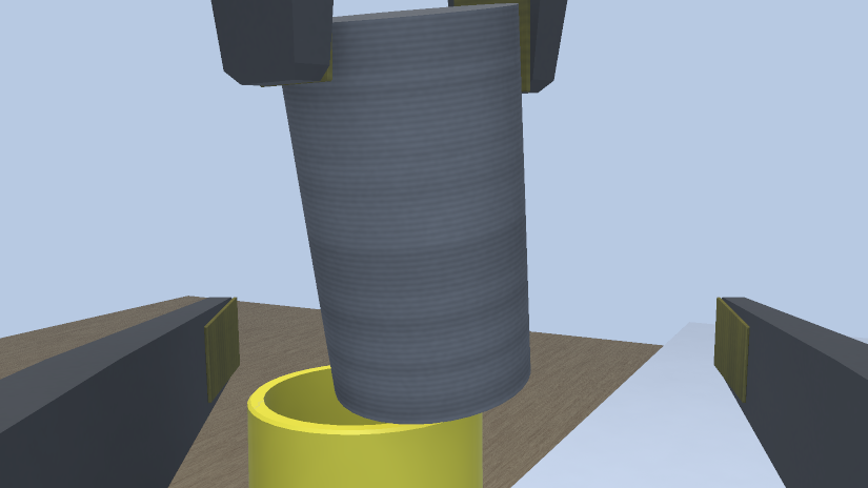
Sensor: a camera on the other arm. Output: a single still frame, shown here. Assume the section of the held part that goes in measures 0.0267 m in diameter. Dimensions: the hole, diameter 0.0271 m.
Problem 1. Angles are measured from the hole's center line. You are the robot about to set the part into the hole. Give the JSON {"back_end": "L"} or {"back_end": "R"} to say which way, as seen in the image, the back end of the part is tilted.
{"back_end": "L"}

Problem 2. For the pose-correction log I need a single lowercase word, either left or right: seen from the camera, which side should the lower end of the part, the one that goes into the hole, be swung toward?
left

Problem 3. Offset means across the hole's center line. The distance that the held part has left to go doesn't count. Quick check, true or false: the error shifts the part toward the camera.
True

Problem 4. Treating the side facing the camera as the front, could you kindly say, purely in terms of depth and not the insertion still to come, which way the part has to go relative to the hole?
Toward the back

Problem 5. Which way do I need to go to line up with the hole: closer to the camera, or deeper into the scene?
Deeper into the scene.

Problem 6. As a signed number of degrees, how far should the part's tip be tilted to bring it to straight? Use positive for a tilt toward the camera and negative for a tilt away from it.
+10°

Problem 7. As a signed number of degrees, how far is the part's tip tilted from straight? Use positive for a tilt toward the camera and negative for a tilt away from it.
-10°

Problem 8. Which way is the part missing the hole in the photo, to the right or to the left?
It's missing it to the right.

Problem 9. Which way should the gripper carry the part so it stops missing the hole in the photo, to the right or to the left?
It should carry it to the left.

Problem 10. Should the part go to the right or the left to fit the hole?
It should go to the left.
